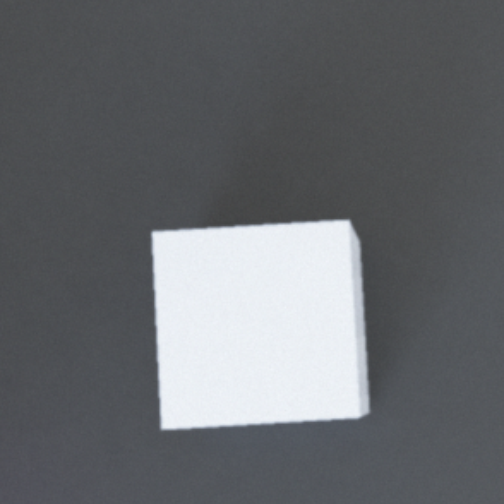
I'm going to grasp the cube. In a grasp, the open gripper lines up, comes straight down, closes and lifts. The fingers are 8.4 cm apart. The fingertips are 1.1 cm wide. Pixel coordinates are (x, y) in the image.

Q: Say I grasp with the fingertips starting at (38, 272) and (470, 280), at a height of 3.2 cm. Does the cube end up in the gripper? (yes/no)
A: yes
